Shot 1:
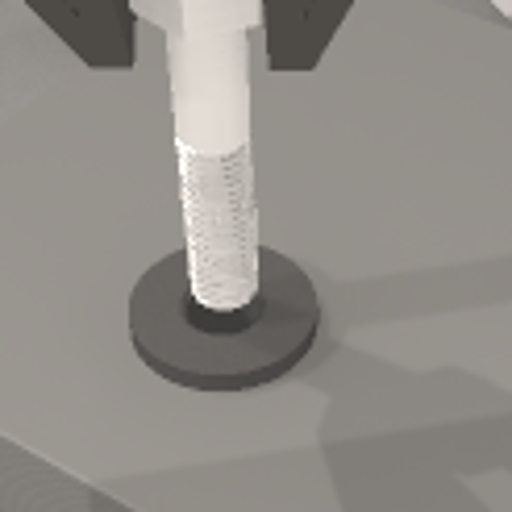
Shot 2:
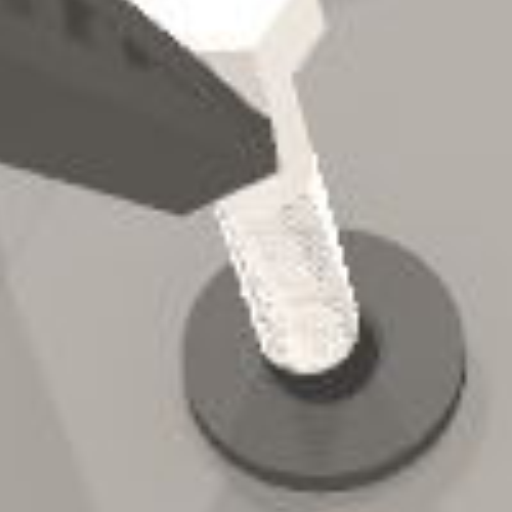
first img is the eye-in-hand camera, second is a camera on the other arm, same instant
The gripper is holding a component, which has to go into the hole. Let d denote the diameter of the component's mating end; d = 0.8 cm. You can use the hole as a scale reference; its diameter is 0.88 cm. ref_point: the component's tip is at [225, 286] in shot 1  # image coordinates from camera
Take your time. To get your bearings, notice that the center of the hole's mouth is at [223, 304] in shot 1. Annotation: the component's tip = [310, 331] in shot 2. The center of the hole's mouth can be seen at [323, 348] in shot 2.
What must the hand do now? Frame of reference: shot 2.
Tilt the component's tail end 5° to the right, pivoting on its tip. Shift the component 1 mm to the right. Then push it straight in.
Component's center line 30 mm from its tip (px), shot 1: [210, 89]
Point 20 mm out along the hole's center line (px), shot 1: [214, 175]
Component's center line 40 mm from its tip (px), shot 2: [223, 48]
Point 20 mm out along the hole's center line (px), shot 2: [306, 218]
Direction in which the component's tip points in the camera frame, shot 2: [0.07, 0.47, 0.88]
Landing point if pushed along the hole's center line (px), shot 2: [313, 355]
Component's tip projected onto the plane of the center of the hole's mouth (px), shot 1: [226, 309]

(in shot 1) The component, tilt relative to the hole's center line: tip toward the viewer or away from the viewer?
Away

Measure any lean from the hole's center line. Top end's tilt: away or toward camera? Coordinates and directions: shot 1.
toward
